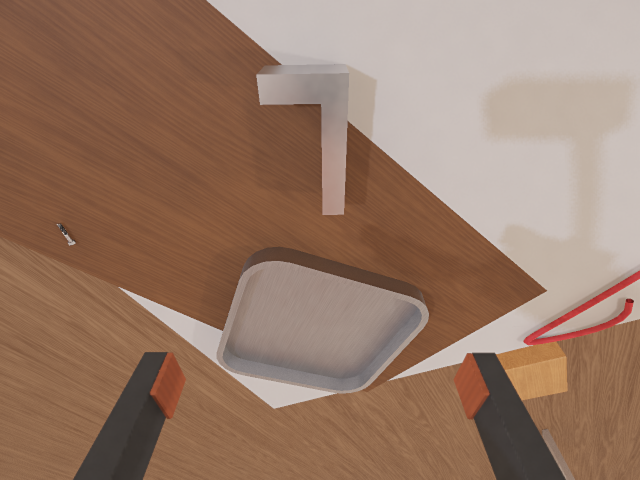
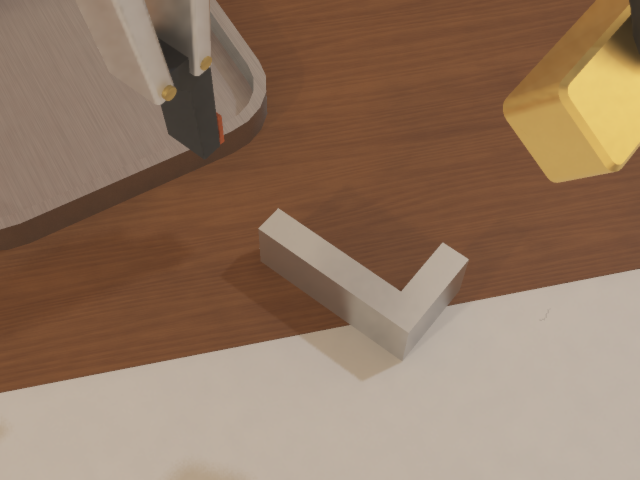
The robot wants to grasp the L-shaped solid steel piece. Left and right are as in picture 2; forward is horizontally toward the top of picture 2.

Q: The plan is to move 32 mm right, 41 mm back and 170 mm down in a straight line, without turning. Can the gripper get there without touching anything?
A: No.
